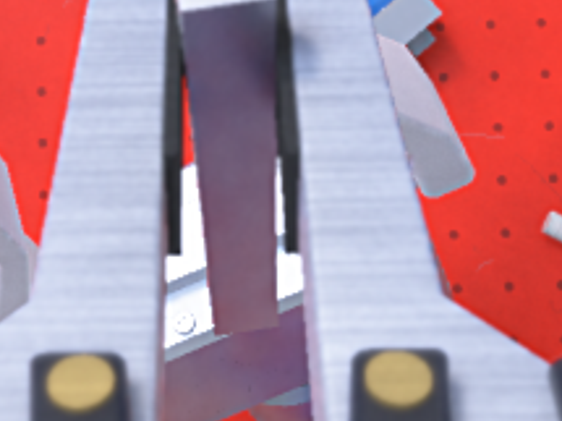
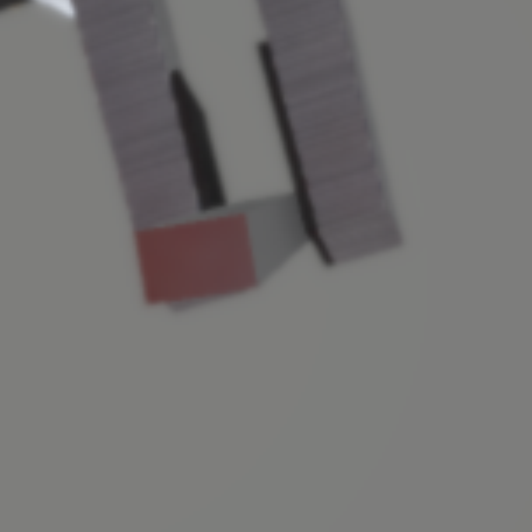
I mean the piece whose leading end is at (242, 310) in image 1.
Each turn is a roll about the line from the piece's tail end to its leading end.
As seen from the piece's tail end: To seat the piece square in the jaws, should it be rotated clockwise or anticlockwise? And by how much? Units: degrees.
8° clockwise

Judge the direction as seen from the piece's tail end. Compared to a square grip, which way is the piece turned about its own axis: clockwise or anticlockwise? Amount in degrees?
8° anticlockwise

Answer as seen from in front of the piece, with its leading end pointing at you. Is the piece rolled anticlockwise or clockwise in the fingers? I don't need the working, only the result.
clockwise

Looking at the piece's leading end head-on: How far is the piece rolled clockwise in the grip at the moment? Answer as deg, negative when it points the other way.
8
